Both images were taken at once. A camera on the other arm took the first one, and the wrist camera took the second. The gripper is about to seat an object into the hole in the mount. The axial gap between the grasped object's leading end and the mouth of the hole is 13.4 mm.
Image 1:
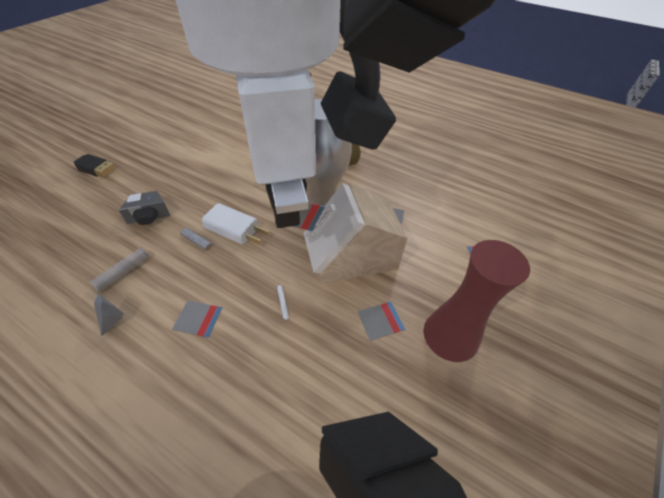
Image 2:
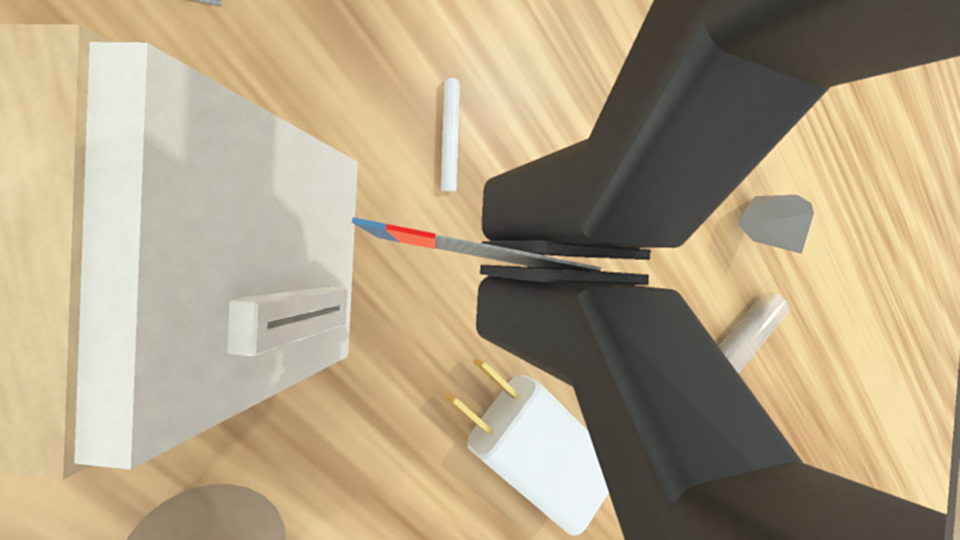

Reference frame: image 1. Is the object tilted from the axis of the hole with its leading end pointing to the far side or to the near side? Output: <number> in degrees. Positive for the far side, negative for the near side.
-13
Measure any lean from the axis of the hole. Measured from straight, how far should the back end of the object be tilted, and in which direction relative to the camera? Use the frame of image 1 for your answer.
13°, toward the camera
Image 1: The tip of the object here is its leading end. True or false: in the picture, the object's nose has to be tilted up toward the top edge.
False
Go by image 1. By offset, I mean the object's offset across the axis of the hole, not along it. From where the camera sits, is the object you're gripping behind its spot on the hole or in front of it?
In front
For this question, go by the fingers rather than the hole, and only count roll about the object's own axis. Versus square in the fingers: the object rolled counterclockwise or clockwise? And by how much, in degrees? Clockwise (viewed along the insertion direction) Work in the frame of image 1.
2° clockwise
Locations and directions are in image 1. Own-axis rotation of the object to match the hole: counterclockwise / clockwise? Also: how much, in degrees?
3° counterclockwise
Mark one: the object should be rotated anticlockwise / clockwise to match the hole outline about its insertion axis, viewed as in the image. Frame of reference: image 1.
anticlockwise
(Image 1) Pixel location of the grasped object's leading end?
[318, 219]
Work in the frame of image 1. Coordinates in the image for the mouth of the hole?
[320, 220]
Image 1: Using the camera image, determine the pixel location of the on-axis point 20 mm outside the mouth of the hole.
[300, 214]
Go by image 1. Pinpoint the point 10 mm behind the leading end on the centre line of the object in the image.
[306, 216]
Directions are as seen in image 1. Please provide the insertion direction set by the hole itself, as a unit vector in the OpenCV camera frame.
[0.80, 0.21, 0.56]
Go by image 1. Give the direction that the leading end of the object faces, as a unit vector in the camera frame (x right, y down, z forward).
[0.91, 0.19, 0.36]
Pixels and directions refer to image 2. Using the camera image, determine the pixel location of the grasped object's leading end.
[367, 229]
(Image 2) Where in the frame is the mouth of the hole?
[310, 315]
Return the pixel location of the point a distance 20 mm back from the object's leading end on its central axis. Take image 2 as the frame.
[501, 255]
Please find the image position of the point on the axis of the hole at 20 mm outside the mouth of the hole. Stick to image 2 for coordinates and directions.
[424, 323]
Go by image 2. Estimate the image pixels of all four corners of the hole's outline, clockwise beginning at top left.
[268, 322], [341, 305], [341, 310], [268, 329]
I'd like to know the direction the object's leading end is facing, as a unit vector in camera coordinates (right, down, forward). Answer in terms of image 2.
[-0.98, -0.19, -0.09]
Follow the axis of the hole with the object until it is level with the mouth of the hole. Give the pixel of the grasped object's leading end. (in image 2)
[280, 225]
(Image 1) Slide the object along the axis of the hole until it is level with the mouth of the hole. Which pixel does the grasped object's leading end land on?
[332, 223]
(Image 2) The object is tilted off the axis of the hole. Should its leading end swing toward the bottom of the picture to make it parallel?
Yes
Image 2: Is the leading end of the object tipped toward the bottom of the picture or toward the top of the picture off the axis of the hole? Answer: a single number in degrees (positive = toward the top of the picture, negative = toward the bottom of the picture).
7
